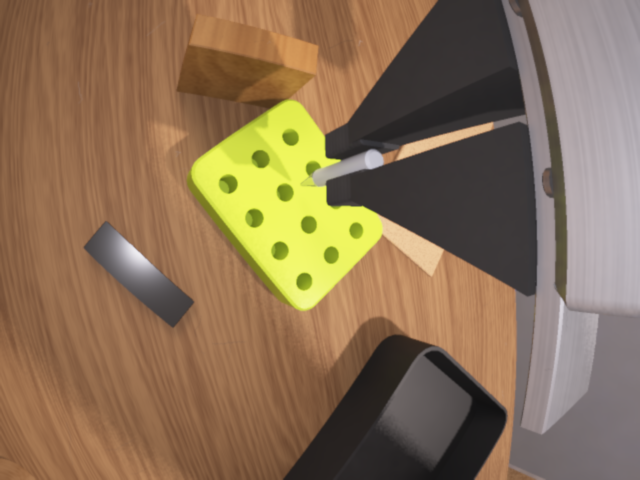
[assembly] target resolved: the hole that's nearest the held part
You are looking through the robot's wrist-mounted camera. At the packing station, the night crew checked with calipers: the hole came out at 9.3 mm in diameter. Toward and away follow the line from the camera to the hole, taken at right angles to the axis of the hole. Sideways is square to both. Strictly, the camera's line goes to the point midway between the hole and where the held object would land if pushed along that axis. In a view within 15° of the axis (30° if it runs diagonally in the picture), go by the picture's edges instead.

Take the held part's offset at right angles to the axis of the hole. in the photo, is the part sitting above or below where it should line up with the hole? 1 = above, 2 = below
1

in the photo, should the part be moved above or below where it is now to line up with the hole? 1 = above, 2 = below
2

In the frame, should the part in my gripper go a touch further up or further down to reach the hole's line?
down

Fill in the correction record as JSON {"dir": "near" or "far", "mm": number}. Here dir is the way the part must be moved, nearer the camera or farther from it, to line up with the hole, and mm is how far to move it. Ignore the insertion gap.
{"dir": "near", "mm": 6.5}

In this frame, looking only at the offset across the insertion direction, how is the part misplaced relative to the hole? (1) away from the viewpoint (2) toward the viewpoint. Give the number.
1
